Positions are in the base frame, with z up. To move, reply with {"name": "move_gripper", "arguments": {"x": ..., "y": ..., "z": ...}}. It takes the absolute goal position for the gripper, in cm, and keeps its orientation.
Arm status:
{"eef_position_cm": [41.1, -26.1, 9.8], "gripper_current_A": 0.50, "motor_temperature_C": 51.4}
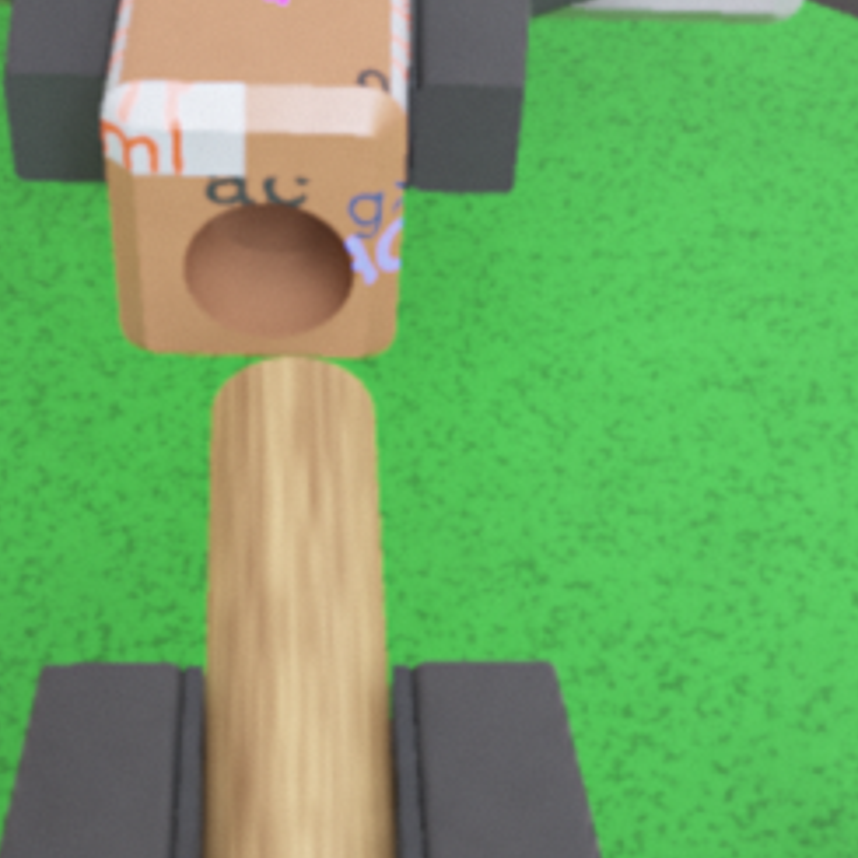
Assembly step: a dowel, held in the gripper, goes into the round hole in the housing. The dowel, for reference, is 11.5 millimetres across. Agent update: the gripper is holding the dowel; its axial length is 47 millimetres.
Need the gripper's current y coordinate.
-26.1
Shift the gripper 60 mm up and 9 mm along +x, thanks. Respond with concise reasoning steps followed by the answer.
Now at [41.1, -26.1, 9.8]
Move by [0.9, 0.0, 6.0]
x: 41.1 + 0.9 = 42.0
y: -26.1 + 0.0 = -26.1
z: 9.8 + 6.0 = 15.8
Final answer: {"name": "move_gripper", "arguments": {"x": 42.0, "y": -26.1, "z": 15.8}}
